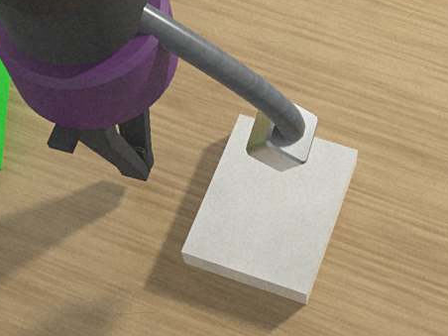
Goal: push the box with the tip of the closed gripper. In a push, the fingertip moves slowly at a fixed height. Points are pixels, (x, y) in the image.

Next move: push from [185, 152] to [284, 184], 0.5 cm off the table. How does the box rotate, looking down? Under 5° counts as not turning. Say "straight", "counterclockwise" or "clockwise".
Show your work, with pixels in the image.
In the image, it goes mostly right.
The center of mass is at [272, 206].
The push's line passes above the center of mass.
Pushing right, above the center of mass, turns it clockwise.
Answer: clockwise
